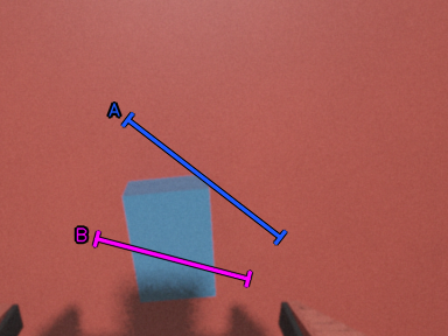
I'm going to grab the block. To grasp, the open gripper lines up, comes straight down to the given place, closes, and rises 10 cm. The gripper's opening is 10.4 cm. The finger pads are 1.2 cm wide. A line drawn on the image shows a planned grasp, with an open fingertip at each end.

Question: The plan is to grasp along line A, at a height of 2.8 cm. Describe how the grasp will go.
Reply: The fingers miss it, and close on air.
